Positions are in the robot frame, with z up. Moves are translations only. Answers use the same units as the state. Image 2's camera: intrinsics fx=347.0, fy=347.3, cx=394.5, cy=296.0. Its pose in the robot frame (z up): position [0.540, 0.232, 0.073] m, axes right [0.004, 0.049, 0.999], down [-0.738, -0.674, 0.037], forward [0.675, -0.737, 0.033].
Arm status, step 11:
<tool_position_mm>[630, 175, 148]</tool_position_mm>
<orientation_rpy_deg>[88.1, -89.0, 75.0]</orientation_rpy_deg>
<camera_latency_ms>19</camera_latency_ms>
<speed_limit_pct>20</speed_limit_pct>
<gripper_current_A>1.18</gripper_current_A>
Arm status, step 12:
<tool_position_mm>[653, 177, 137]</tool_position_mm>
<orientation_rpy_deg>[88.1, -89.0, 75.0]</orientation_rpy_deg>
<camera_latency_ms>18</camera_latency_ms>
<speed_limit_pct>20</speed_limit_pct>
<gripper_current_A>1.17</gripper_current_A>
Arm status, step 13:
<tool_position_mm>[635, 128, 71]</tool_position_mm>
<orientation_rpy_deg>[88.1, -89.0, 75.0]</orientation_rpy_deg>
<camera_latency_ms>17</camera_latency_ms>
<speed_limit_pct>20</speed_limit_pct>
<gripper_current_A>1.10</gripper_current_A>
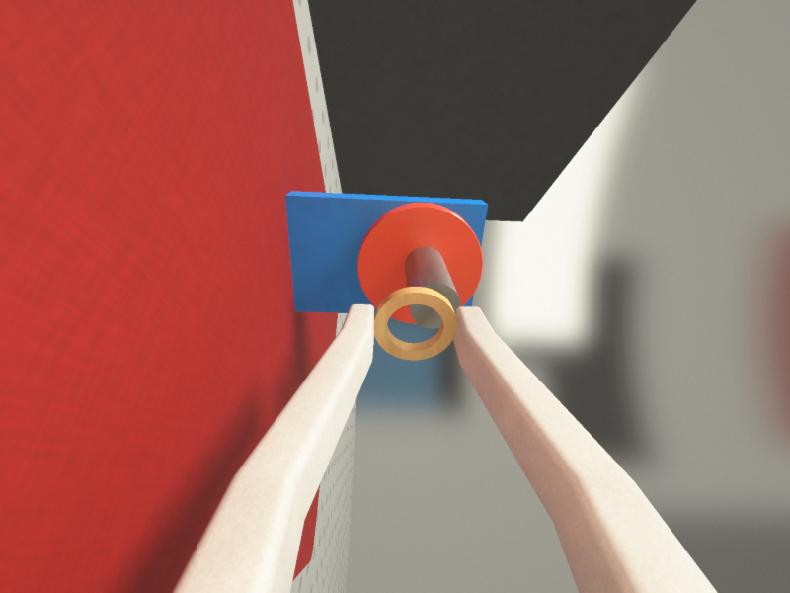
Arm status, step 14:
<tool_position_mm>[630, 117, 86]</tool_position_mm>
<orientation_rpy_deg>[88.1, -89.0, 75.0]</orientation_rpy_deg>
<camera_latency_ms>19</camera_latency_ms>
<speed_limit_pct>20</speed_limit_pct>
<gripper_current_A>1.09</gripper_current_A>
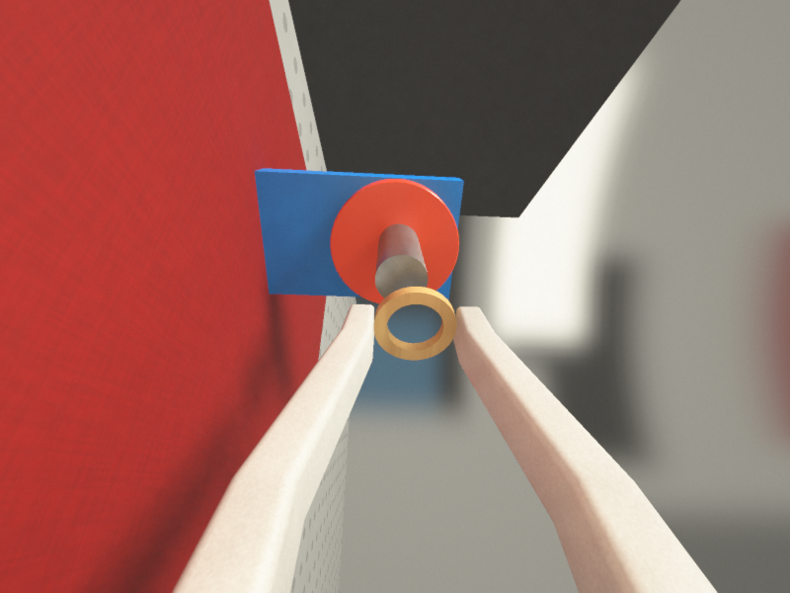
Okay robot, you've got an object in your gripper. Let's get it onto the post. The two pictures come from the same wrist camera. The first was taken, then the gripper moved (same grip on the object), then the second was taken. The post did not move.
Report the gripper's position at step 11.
[630, 175, 148]
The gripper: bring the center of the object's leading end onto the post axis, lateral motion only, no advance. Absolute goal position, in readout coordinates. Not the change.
[636, 131, 80]
